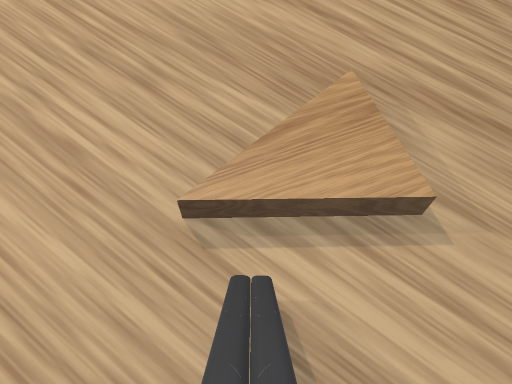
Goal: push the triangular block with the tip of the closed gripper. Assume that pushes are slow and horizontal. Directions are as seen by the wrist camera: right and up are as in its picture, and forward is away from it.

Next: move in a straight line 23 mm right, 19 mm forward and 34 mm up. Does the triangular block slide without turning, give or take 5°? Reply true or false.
true

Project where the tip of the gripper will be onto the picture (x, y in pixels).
[314, 182]

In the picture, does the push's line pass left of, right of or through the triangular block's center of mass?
Through it

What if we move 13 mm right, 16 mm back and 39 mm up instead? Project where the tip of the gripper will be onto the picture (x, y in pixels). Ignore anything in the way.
[295, 162]
